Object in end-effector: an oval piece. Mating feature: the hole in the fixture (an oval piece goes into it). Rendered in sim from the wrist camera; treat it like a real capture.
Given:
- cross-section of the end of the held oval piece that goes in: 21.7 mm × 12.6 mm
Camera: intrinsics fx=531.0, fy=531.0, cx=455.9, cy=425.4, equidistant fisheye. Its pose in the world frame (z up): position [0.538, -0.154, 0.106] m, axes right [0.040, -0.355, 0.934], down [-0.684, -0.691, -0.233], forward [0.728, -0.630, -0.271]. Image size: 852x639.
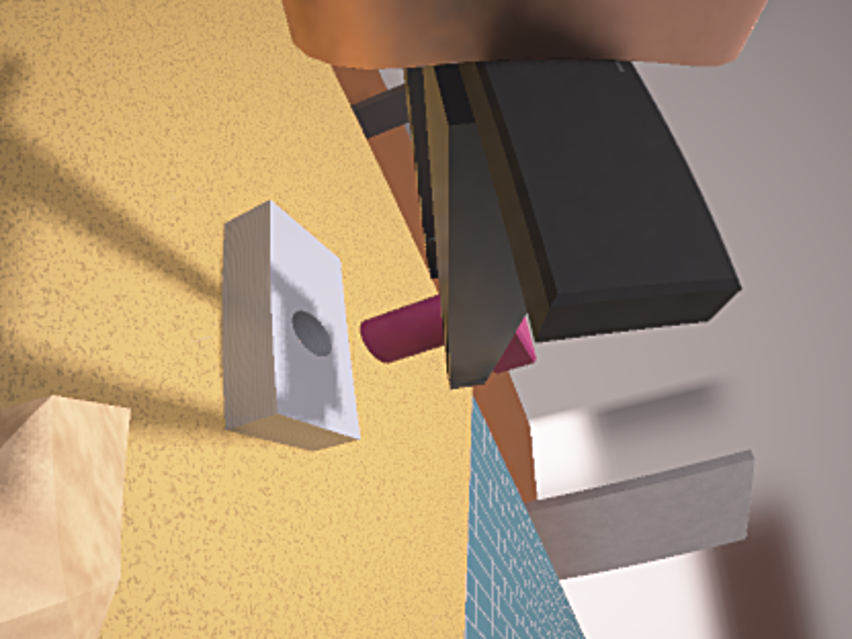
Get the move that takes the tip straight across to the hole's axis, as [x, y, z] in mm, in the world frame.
[8.1, 6.0, 0.0]

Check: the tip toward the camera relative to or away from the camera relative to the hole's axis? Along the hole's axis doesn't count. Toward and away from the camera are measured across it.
toward

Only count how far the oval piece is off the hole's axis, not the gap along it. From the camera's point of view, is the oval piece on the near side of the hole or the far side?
The near side.

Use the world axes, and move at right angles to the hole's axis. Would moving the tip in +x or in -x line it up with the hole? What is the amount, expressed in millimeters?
8 mm +x

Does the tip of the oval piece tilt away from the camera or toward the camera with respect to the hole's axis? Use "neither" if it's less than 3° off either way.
neither

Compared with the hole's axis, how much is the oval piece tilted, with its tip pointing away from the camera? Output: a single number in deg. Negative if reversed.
-0.7

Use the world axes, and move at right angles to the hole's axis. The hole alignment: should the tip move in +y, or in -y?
+y

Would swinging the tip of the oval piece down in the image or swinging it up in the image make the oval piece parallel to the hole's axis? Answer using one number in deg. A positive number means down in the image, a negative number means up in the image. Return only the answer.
-1.1

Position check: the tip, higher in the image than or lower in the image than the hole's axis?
lower

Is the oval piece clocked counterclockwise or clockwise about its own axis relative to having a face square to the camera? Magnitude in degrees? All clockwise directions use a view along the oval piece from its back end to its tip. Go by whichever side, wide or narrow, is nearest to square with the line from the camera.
26.1° clockwise

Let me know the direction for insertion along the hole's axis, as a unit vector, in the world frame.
[0.00, 0.00, -1.00]

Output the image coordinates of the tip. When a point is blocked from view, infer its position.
x=375, y=342

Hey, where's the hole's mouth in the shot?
x=312, y=333

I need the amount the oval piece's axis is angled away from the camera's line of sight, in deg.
69.0

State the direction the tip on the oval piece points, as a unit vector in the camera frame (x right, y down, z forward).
[-0.93, 0.25, 0.26]

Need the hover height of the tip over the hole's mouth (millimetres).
22

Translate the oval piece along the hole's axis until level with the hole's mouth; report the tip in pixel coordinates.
x=315, y=362

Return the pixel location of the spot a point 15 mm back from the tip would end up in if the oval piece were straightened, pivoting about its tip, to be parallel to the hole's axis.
x=421, y=328
